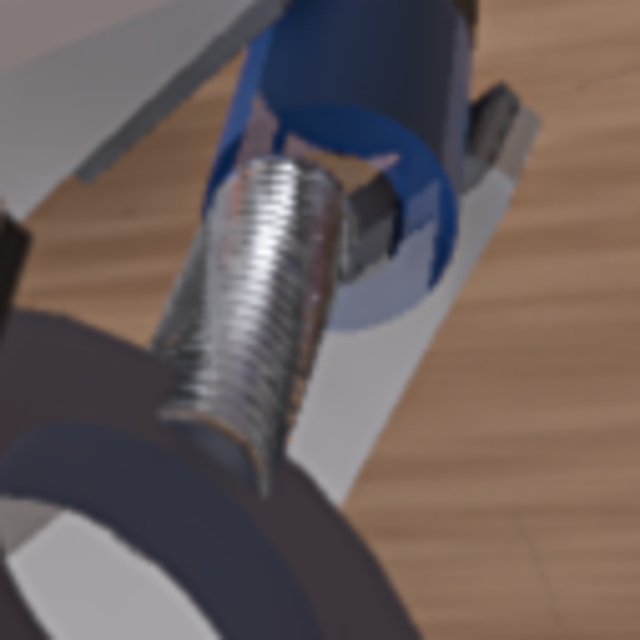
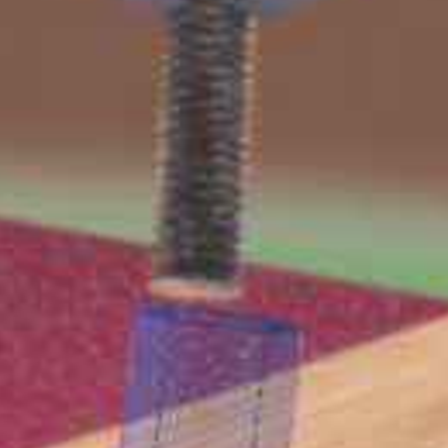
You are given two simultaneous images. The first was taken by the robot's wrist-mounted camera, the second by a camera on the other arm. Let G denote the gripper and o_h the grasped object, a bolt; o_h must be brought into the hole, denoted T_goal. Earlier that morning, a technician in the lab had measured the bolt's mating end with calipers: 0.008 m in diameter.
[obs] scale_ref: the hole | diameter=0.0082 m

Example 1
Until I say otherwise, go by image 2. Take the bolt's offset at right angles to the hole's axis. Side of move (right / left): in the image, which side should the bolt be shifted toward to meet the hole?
Right
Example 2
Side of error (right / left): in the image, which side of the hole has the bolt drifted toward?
Left
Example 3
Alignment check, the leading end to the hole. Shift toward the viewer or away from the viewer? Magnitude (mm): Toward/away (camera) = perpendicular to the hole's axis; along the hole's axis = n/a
1 mm away
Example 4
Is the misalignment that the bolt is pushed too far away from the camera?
No
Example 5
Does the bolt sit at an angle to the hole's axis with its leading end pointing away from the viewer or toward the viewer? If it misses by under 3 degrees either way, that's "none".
none
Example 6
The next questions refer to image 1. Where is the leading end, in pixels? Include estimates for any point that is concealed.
(284, 220)
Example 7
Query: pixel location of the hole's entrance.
(330, 219)
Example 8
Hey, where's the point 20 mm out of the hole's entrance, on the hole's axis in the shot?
(291, 418)
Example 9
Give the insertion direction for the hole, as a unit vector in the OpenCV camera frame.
[0.06, -0.30, 0.95]
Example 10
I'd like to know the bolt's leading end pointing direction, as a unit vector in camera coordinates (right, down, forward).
[0.11, -0.24, 0.96]
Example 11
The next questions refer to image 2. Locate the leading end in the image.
(196, 292)
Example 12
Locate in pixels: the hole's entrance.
(220, 320)
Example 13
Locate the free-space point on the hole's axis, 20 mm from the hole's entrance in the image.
(250, 89)
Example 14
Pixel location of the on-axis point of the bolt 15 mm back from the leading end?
(205, 118)
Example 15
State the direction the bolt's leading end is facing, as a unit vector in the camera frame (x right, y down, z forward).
[-0.05, 0.99, -0.14]
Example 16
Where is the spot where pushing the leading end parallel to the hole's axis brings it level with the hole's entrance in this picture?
(193, 316)
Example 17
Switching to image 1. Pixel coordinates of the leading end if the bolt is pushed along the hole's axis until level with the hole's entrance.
(288, 203)
